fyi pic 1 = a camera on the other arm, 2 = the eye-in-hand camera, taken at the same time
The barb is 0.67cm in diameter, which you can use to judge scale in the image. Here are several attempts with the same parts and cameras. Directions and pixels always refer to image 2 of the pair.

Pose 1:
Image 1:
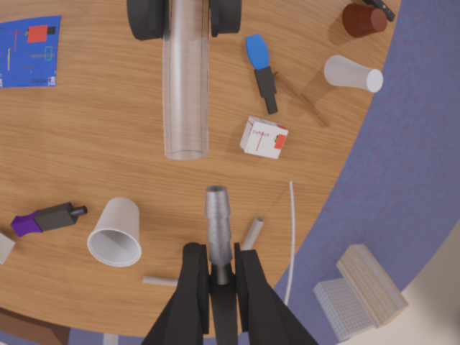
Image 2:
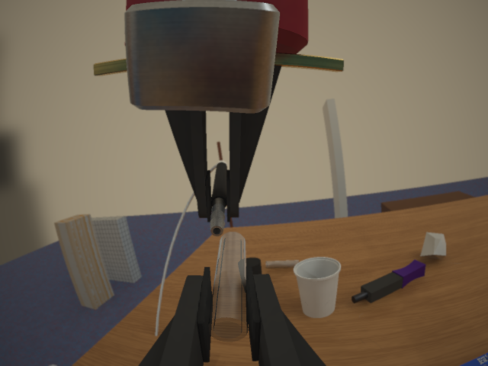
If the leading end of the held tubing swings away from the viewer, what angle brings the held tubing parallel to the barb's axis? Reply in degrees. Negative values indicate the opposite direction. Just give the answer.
-3
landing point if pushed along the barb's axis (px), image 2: [232, 231]
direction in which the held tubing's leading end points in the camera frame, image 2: [-0.01, -0.29, 0.96]
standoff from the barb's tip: 8.6 mm

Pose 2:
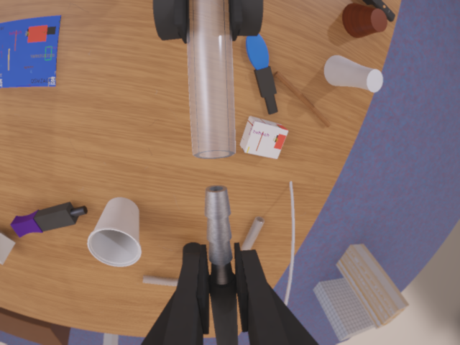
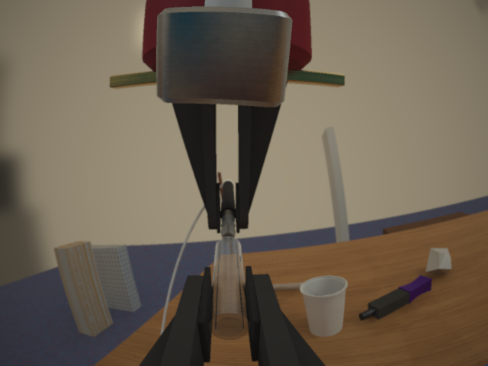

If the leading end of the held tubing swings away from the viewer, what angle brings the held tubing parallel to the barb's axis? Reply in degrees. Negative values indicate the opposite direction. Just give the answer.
0
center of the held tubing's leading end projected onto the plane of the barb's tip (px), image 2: [228, 238]
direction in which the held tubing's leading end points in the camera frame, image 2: [-0.06, -0.22, 0.97]
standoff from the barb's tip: 8.4 mm

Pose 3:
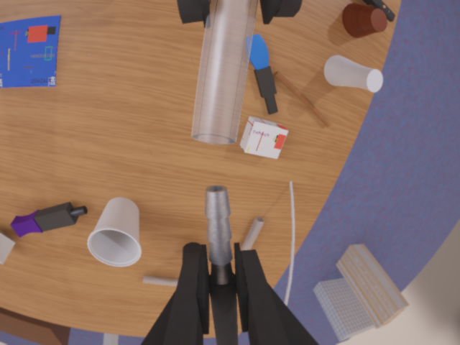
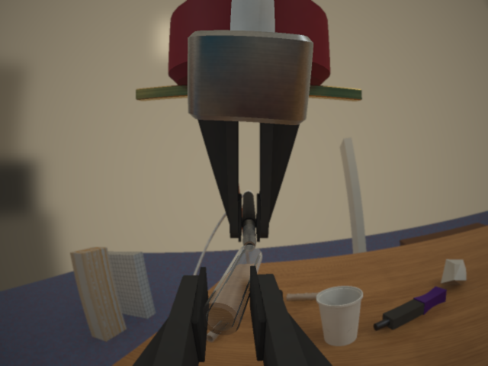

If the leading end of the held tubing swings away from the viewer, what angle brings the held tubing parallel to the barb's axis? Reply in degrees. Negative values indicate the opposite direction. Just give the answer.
-6
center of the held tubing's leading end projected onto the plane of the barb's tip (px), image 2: [249, 243]
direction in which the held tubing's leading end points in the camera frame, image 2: [0.18, -0.08, 0.98]
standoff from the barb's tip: 12.2 mm

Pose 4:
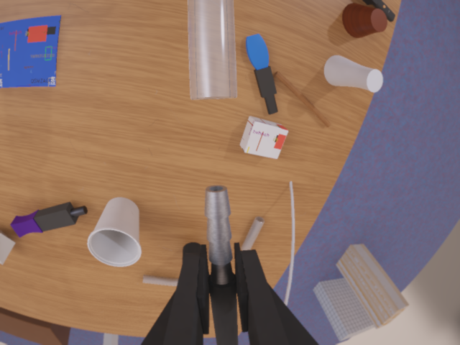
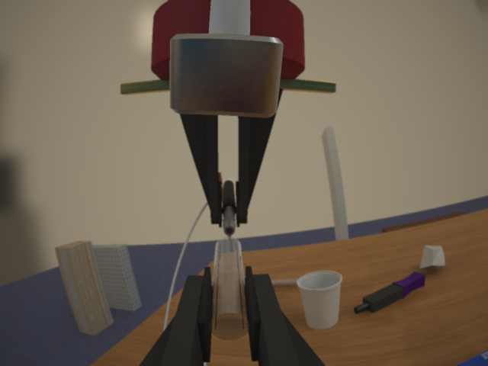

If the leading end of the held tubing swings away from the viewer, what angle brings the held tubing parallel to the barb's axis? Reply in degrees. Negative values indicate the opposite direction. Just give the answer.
0
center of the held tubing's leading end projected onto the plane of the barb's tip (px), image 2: [228, 226]
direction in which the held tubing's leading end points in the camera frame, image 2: [-0.06, -0.22, 0.97]
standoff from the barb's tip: 21.0 mm
